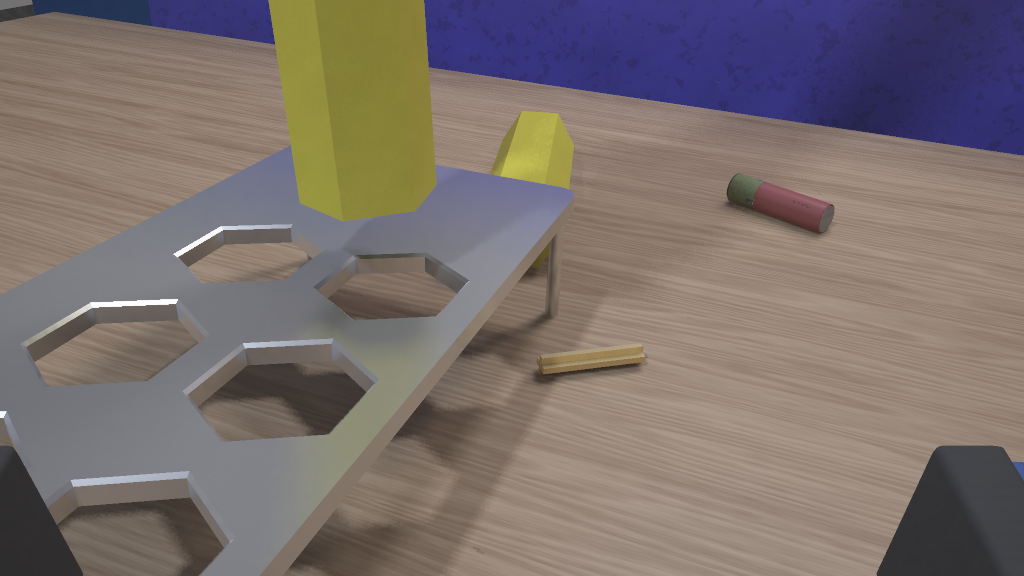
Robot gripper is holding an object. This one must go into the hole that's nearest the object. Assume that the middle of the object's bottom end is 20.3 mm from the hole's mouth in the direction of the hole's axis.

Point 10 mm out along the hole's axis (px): (391, 250)
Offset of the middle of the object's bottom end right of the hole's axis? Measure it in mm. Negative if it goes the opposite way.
-5.3
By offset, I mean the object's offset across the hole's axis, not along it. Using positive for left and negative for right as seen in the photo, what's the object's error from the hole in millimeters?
+5.3 mm
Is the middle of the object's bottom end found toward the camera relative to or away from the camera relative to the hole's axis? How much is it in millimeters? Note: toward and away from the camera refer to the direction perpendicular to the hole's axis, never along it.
14.8 mm away
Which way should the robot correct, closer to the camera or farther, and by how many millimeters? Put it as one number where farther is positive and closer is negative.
-14.8 mm
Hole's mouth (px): (392, 283)
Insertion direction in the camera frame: [-0.04, 0.88, 0.48]
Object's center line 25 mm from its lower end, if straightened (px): (365, 104)
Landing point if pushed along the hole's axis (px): (372, 259)
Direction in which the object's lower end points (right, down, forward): [0.02, 0.88, 0.48]
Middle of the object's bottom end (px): (369, 193)
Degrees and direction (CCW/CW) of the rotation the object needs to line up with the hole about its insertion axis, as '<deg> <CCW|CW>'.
8 CW
